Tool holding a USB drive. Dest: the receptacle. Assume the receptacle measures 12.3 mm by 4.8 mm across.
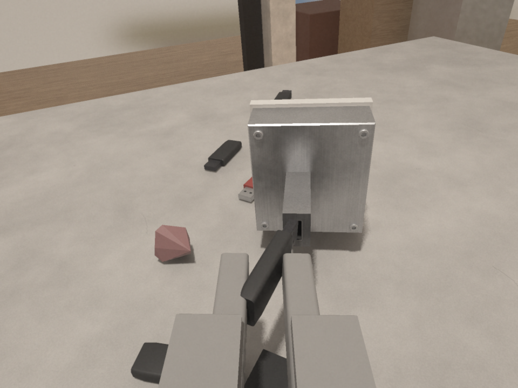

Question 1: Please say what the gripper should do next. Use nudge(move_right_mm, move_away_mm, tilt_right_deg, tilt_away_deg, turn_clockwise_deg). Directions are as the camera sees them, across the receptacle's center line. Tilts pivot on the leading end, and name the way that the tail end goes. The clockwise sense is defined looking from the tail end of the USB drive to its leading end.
nudge(1.6, 2.8, 18, -1, -3)

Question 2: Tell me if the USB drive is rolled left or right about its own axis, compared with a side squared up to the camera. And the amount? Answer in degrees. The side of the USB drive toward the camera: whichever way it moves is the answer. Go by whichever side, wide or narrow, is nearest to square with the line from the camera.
Left, 19°

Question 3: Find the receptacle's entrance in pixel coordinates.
[296, 230]

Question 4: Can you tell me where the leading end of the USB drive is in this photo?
[293, 228]

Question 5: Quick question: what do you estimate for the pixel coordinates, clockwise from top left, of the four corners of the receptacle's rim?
[291, 220], [301, 220], [301, 240], [291, 239]

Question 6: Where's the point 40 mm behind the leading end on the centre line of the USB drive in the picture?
[258, 289]

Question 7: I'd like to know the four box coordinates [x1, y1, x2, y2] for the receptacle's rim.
[291, 220, 301, 240]

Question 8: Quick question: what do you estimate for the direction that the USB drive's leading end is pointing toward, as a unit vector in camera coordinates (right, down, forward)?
[0.41, -0.54, 0.73]

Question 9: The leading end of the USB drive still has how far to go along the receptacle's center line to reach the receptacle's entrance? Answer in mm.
2 mm

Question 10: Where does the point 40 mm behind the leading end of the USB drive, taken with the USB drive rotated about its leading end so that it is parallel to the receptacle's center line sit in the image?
[290, 294]

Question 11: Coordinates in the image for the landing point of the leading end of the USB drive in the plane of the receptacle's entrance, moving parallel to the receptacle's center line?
[293, 225]
